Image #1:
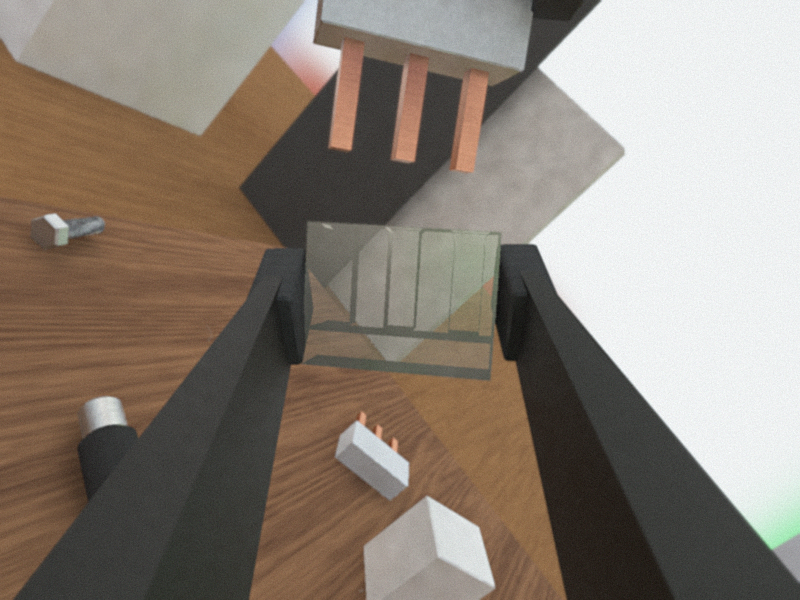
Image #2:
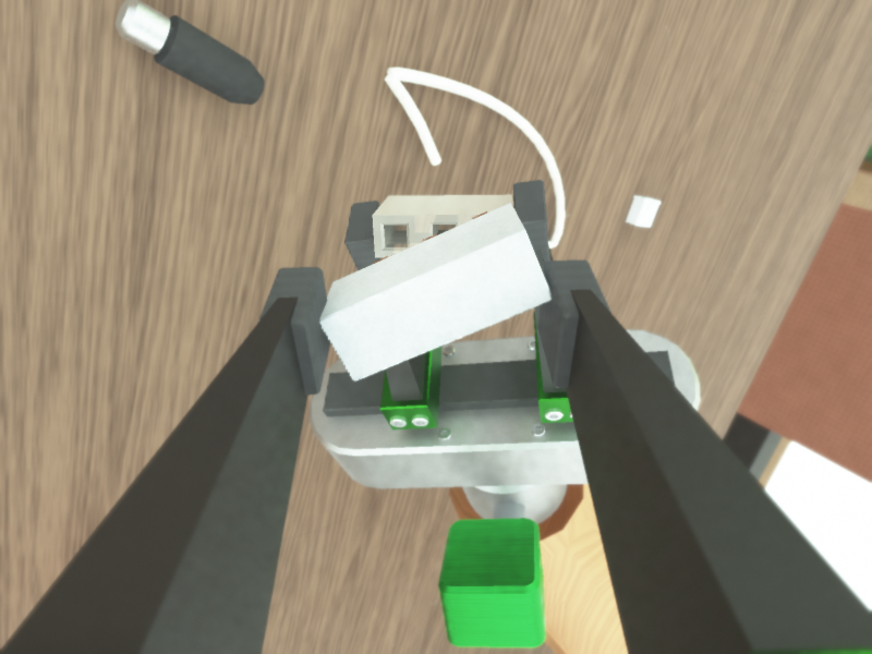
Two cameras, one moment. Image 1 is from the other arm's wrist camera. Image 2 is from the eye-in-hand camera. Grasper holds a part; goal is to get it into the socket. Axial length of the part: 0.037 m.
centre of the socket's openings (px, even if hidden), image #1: (406, 228)
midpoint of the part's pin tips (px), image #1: (402, 160)
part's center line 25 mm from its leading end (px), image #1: (421, 21)
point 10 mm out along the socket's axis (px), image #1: (409, 174)
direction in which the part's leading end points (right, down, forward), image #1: [-0.14, 0.98, 0.13]
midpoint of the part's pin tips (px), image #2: (432, 244)
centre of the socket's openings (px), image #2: (444, 236)
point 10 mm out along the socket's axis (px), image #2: (441, 247)
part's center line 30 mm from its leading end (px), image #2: (434, 294)
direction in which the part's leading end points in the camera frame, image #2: [-0.01, -0.43, 0.91]
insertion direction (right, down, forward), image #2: [0.08, -0.39, 0.92]
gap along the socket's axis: 13 mm
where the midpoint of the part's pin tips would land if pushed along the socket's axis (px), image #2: (437, 230)
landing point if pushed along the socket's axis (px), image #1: (398, 228)

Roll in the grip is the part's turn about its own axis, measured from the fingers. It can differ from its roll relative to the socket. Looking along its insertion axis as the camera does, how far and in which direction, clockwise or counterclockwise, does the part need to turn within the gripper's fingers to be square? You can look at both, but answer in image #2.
It needs to turn 23.2° clockwise in the fingers.

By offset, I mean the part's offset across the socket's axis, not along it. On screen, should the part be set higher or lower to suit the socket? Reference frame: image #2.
lower

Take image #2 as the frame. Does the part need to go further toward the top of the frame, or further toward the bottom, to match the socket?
Further toward the bottom

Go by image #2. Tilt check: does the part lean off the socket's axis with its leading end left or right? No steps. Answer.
left

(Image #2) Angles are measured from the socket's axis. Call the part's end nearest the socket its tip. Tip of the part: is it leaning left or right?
Left.

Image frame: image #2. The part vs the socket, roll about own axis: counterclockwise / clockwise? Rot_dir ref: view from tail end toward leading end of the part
counterclockwise

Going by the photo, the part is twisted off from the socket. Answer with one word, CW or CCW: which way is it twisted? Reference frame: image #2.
CCW

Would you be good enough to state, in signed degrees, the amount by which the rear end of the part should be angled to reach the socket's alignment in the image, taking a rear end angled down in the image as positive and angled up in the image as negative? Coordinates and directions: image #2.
-2.4°

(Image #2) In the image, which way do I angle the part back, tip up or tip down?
Tip down

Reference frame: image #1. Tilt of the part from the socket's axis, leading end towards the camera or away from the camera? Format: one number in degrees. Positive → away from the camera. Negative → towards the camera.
+3.1

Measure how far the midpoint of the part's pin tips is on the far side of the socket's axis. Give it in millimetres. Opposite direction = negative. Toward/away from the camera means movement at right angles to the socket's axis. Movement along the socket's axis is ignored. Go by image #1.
+2

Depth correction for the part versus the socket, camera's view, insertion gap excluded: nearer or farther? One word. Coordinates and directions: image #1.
nearer
